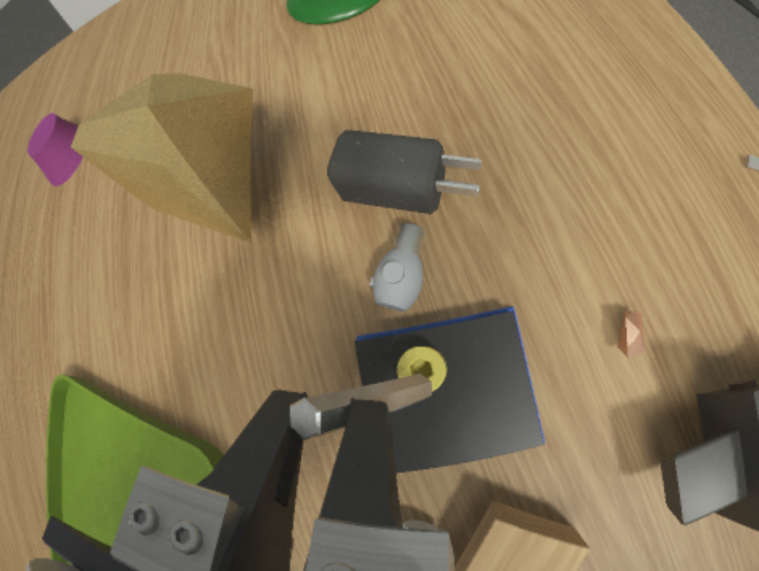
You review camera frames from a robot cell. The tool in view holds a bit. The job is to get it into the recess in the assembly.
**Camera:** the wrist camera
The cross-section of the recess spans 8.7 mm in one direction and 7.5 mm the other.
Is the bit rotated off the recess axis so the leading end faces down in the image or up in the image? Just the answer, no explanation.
up

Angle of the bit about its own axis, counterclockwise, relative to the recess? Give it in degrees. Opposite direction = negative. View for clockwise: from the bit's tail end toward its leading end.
-12

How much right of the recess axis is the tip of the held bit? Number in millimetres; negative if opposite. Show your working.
Leading end at (420, 387), recess at (421, 370)
Gap along the axis ≈ 33.4 mm
Pushed straight in, it lands at (431, 378)
Its miss has a component of 10.6 px right
Scale that way ≈ 2.85 px/mm
Offset = 10.6 / 2.85 = 3.7 mm
Answer: +3.7

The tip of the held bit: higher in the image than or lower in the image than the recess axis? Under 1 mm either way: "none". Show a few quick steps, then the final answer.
Leading end at (420, 387), recess at (421, 370)
Gap along the axis ≈ 33.4 mm
Pushed straight in, it lands at (431, 378)
Its miss has a component of 8.0 px down in the image
Scale that way ≈ 2.78 px/mm
Offset = 8.0 / 2.78 = 2.9 mm
Answer: lower

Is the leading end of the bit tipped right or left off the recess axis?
right

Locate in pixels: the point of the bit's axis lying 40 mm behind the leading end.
(330, 413)

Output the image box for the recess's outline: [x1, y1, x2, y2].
[409, 358, 432, 381]

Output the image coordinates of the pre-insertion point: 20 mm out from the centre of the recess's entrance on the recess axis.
(413, 373)

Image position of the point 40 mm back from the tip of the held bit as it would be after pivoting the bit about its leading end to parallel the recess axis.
(394, 407)
